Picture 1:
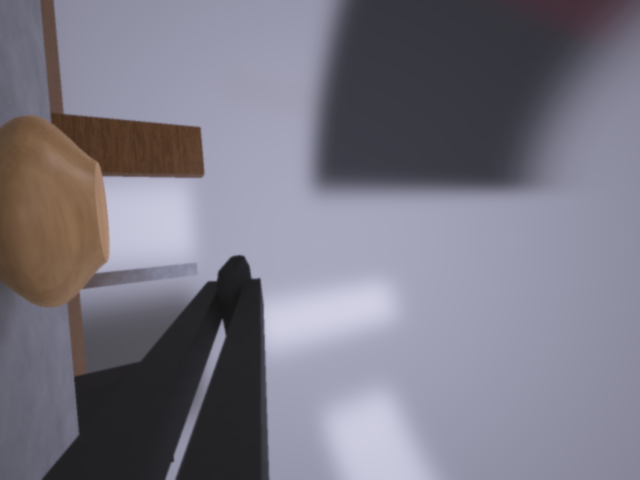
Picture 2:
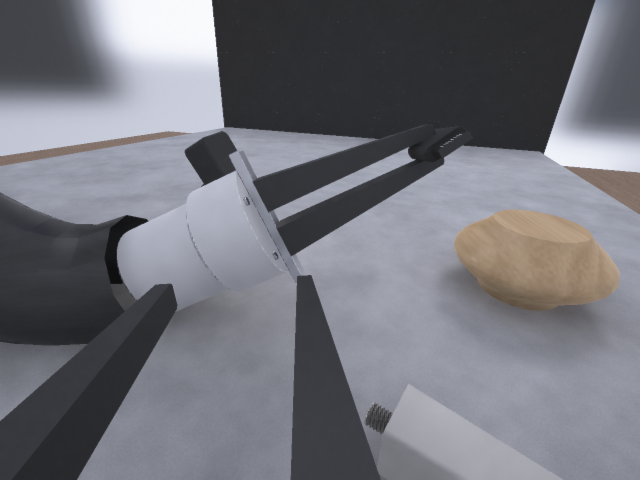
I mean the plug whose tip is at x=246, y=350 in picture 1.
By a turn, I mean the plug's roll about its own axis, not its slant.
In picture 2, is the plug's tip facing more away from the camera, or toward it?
Toward
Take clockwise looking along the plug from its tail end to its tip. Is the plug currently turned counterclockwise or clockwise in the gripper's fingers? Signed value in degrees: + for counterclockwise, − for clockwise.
-10
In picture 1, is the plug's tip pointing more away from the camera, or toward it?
Away
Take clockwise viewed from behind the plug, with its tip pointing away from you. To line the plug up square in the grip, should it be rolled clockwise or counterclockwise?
Counterclockwise
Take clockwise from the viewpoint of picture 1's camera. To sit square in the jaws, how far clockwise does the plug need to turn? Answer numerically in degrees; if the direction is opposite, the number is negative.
-10
